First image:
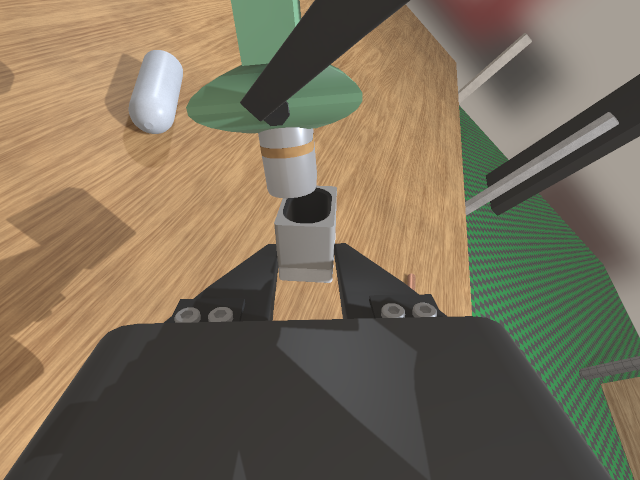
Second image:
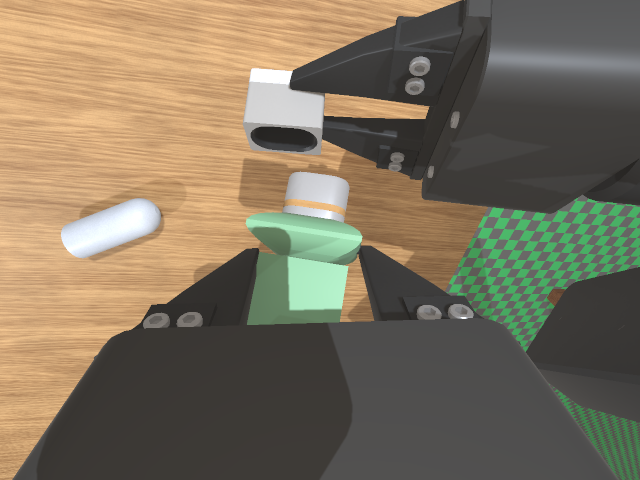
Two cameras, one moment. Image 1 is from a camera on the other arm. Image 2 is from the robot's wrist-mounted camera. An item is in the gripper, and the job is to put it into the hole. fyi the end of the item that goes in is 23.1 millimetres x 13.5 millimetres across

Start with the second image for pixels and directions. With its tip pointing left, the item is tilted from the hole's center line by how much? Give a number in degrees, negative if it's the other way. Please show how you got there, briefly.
Tip at (319, 180)
30 mm back along its center line: (305, 258)
If it were straight, that would be at (313, 258)
The difference has a component of 7.7 px left
At about 2.8 px/mm, that's 7.7 / 2.8 = 2.8 mm
Its back end leans asin(2.8 / 30) = 5° that way, so its tip points right
Final answer: -5
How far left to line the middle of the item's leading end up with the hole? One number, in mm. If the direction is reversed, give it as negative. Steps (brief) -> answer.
Tip at (319, 180), hole at (284, 139)
Gap along the axis ≈ 14.7 mm
Pushed straight in, it lands at (322, 146)
Its miss has a component of 38.6 px right
Scale that way ≈ 2.6 px/mm
Offset = 38.6 / 2.6 = 14.8 mm
Final answer: 14.8
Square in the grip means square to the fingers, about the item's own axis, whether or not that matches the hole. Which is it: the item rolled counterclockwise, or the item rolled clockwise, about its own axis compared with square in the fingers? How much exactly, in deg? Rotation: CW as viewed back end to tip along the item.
5 degrees counterclockwise
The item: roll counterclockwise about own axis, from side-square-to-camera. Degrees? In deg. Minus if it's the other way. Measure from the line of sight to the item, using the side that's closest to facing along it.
7
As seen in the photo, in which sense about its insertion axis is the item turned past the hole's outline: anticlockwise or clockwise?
anticlockwise
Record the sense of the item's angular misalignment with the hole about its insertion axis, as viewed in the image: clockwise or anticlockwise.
anticlockwise
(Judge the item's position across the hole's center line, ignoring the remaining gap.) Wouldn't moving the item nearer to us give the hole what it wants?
Yes
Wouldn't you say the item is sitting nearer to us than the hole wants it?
No
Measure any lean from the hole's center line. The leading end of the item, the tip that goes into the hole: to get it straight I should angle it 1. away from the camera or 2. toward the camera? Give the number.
1
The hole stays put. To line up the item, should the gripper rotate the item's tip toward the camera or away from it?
Rotate the tip 5° away from the camera.
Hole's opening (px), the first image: (308, 203)
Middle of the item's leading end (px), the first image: (293, 183)
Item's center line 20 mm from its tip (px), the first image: (284, 109)
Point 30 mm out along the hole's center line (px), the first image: (306, 114)
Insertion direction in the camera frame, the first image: [0.00, 0.82, 0.58]
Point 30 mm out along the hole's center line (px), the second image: (275, 213)
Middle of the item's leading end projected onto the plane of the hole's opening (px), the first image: (295, 226)
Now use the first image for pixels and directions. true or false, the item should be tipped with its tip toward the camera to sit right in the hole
false
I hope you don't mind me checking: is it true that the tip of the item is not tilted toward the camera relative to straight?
No
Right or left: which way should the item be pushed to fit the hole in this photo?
It should be pushed to the right.
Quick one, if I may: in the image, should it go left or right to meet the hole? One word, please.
right
